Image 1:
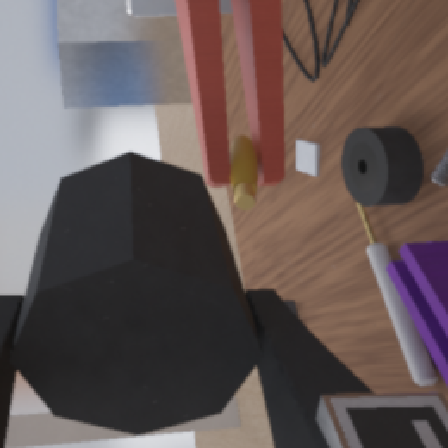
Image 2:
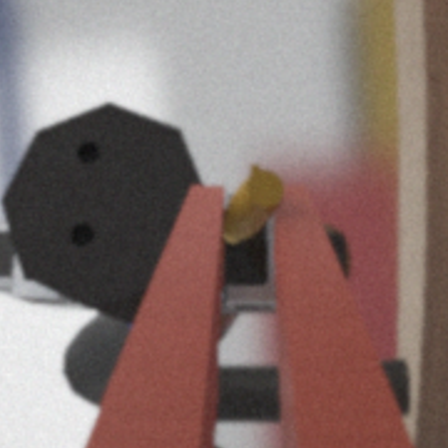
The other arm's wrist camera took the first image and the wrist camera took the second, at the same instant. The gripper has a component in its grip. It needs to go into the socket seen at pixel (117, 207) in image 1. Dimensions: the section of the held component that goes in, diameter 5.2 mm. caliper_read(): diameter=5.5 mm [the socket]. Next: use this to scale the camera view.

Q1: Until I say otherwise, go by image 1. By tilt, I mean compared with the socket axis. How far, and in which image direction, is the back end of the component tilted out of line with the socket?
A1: 11° to the right

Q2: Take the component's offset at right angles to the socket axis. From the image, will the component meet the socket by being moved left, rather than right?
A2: Yes

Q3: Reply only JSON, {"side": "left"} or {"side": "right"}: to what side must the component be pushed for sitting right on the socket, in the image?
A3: {"side": "left"}
